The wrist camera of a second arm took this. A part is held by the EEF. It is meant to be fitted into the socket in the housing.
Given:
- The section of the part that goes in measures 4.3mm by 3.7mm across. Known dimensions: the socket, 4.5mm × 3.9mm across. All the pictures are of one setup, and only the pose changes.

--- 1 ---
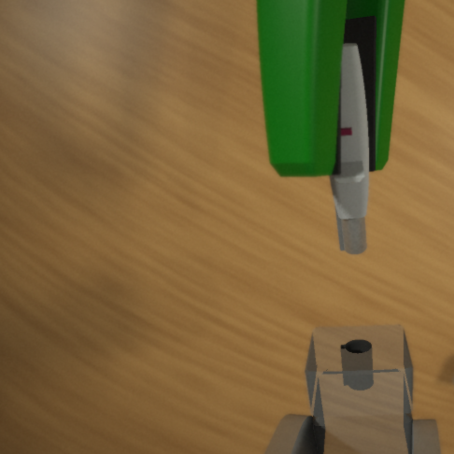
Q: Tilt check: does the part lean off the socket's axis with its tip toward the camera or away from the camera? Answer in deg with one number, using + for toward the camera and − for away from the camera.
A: -18
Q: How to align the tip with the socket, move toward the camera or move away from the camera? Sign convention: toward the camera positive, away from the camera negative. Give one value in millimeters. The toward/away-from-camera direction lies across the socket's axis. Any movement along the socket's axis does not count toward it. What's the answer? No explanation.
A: 10.0
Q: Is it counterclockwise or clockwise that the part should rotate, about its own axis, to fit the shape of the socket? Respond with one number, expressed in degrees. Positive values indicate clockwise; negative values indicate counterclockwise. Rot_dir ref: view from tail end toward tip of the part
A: 2

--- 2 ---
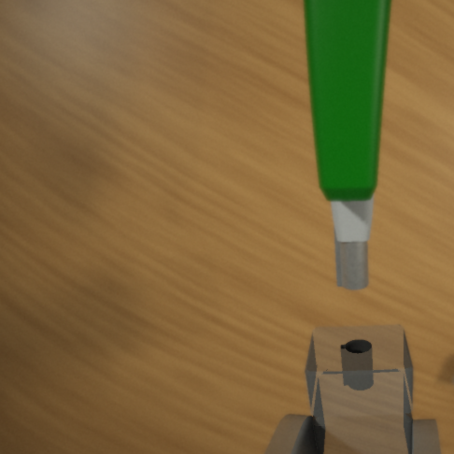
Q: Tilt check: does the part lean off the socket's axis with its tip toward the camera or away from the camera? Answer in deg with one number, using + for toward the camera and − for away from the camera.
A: 0
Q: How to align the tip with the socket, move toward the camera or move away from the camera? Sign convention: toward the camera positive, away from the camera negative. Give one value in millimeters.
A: 0.0
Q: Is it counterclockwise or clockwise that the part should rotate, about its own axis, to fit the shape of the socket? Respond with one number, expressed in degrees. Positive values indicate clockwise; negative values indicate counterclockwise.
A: 0

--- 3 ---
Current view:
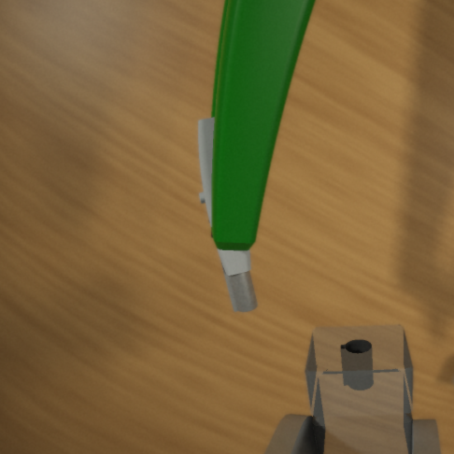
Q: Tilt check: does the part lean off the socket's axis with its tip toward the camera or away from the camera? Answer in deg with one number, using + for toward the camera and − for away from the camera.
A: 2
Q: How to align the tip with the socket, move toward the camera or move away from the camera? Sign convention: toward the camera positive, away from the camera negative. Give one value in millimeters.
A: 11.9
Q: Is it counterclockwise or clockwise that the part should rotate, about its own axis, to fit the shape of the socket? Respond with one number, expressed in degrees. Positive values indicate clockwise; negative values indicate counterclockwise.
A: 23

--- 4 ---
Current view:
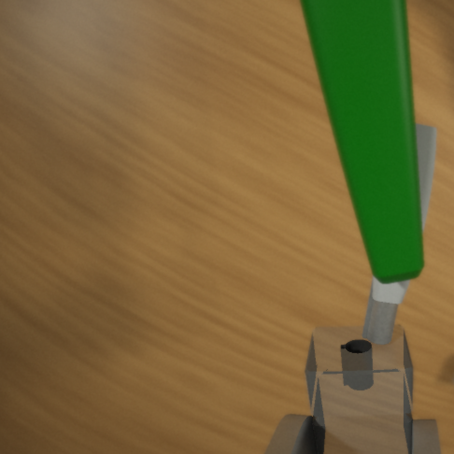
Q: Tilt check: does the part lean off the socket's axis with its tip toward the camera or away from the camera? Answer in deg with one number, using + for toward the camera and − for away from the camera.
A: 3
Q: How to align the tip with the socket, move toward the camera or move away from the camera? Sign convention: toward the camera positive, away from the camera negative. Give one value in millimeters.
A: 1.0
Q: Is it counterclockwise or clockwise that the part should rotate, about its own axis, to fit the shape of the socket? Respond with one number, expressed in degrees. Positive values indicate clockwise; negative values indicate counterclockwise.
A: 0

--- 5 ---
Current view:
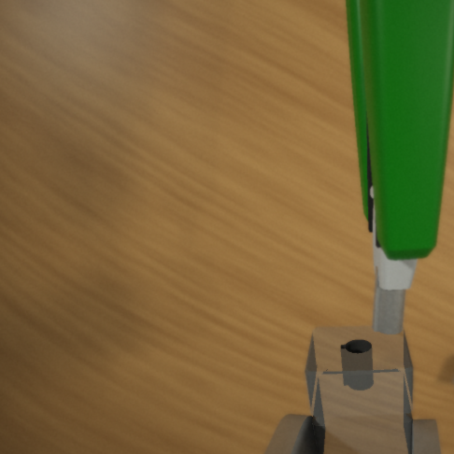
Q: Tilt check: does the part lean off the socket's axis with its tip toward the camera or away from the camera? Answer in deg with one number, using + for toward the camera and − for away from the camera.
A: 5
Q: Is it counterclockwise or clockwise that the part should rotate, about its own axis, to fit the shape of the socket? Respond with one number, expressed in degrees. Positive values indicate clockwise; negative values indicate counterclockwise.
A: 14
